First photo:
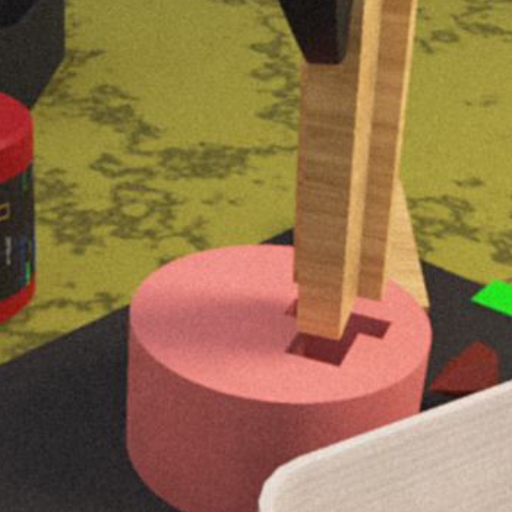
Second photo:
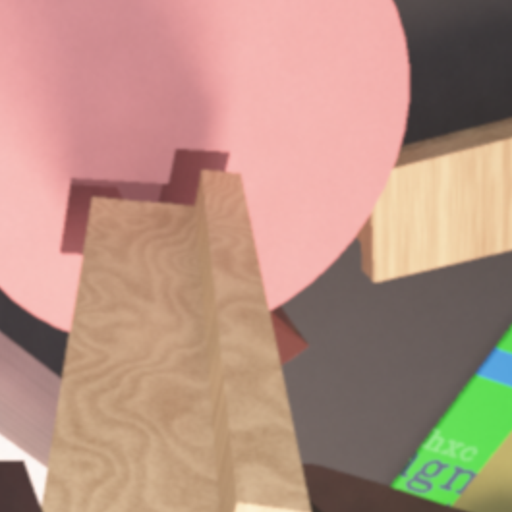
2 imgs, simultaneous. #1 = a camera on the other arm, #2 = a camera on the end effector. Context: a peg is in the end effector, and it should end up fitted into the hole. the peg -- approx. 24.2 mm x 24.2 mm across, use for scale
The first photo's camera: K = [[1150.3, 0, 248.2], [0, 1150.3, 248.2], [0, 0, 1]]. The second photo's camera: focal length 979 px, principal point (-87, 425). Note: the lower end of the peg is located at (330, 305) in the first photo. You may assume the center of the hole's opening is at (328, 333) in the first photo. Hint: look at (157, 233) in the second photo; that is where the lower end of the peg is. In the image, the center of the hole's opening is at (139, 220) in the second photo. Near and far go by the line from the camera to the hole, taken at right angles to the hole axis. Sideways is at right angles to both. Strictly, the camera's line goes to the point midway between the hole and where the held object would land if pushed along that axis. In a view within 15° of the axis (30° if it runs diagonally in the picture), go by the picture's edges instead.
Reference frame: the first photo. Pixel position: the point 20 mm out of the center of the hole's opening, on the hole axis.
(336, 267)
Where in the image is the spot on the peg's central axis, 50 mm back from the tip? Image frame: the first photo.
(341, 145)
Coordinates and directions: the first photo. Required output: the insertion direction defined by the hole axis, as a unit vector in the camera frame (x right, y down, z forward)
[-0.07, 0.88, 0.46]
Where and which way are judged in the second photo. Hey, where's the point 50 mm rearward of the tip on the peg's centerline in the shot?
(155, 370)
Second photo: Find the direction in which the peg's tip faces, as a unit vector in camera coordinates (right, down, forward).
[0.21, -0.53, 0.82]
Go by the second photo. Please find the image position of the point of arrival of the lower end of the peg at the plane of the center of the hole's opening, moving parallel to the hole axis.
(148, 217)
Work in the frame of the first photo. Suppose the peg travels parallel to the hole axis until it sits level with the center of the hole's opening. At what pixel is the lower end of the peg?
(327, 330)
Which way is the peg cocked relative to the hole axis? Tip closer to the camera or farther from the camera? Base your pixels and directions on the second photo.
farther
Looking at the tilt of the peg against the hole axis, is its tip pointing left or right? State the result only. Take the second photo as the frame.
right
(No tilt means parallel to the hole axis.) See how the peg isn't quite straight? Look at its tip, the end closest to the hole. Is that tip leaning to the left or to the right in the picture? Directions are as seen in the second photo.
Right
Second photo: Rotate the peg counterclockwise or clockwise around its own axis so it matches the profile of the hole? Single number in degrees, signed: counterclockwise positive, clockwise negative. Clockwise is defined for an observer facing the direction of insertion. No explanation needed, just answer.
-2
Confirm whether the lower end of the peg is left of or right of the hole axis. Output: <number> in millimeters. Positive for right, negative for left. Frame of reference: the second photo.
1.8
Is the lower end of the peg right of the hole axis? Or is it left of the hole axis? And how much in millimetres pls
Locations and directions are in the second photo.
right, 1.8 mm
